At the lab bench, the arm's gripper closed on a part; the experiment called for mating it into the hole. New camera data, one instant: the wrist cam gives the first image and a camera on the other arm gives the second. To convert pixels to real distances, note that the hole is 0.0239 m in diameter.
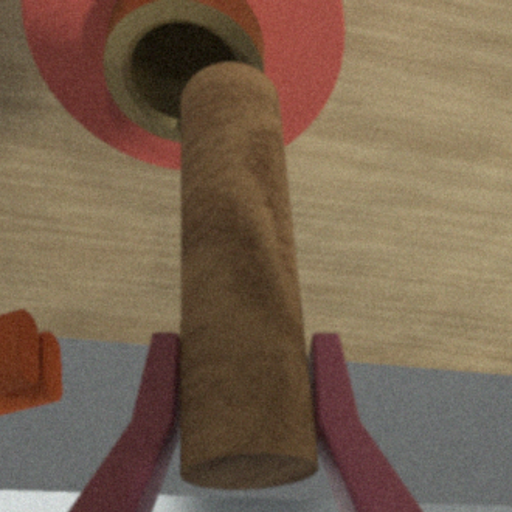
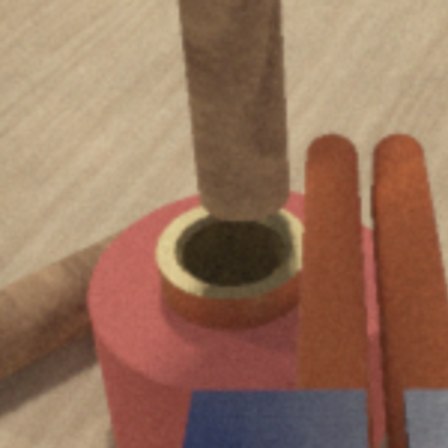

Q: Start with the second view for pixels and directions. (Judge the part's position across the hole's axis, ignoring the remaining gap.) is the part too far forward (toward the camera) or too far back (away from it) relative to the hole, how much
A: too far back, 9.3 mm

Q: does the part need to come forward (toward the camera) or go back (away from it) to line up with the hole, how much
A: forward, 9.3 mm

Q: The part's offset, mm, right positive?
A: 3.4 mm

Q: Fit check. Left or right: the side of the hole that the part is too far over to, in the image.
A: Right

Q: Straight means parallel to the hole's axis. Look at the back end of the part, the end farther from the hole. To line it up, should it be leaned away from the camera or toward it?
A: Toward it

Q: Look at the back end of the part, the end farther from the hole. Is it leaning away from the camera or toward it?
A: Away
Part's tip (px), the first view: [230, 108]
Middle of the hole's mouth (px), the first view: [185, 81]
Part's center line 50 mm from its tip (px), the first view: [241, 307]
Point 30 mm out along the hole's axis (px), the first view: [178, 187]
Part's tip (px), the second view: [244, 194]
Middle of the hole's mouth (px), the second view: [233, 246]
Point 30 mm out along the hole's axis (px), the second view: [224, 138]
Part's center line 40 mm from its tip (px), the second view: [232, 37]
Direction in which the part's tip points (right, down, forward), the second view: [0.02, 0.81, 0.58]
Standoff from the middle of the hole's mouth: 0.76 cm
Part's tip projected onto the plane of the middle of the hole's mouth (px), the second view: [246, 220]
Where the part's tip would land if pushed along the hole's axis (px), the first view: [230, 83]
